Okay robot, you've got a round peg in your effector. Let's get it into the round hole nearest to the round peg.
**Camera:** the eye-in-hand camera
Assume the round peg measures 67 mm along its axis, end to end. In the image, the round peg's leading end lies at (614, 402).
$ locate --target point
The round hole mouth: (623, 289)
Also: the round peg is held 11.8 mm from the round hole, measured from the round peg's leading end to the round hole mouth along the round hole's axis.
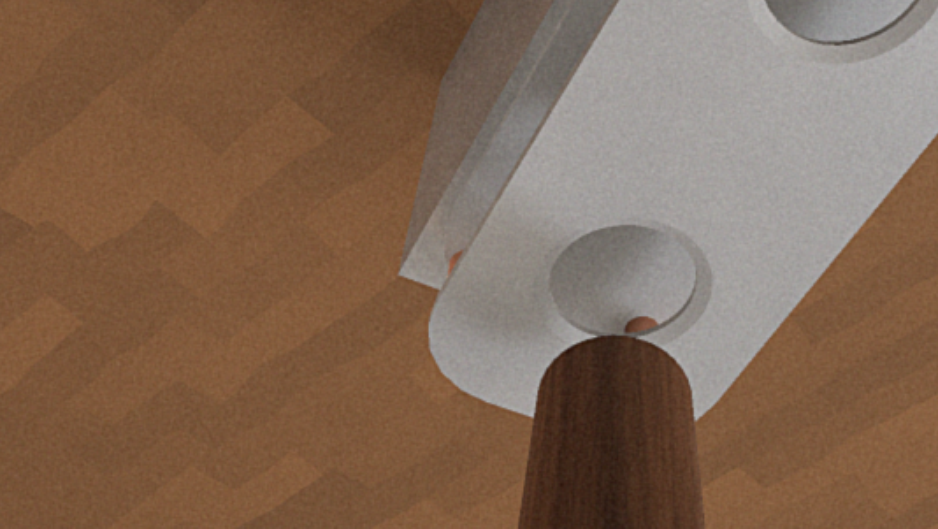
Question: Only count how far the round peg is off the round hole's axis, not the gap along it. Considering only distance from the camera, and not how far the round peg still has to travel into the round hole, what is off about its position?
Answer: It is too far from the camera
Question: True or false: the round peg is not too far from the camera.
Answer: False
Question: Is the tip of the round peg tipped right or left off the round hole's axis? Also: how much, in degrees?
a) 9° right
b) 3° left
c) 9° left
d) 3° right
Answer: d
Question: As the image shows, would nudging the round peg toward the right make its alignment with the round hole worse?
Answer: No
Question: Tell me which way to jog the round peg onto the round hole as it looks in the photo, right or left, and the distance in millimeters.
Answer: Right, 2 millimeters
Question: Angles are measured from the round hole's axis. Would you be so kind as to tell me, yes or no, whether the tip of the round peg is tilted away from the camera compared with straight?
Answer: Yes
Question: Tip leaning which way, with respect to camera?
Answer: Away from the camera.
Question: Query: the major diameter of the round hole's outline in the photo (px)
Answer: 149 px
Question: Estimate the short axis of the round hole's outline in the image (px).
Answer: 113 px
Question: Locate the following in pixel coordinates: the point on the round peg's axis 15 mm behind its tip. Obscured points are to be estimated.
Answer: (612, 509)
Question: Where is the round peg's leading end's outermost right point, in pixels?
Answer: (692, 398)
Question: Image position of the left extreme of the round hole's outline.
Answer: (549, 295)
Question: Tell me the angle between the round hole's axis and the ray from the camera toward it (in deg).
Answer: 42°
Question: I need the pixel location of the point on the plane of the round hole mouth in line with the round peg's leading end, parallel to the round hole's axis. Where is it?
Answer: (609, 322)
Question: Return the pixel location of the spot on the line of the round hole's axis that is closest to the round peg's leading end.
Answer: (630, 367)
